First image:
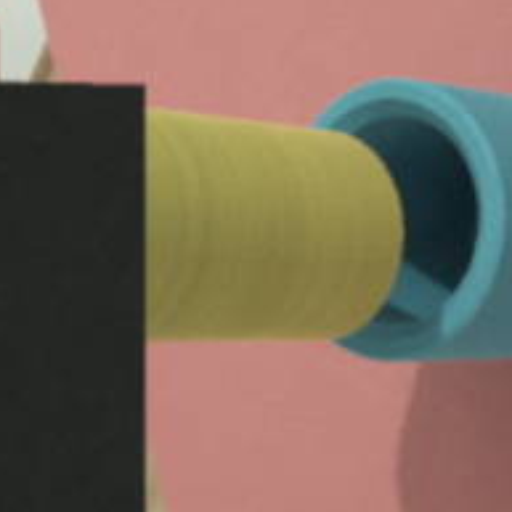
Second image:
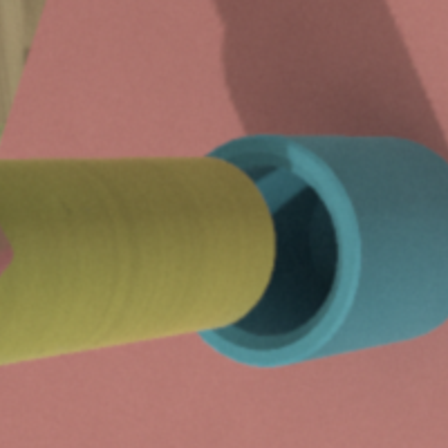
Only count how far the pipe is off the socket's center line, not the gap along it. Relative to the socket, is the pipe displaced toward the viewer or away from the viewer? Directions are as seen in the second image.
Away from the viewer
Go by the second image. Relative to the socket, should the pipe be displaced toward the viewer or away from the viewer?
Toward the viewer
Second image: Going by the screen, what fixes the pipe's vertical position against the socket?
Bring it lower
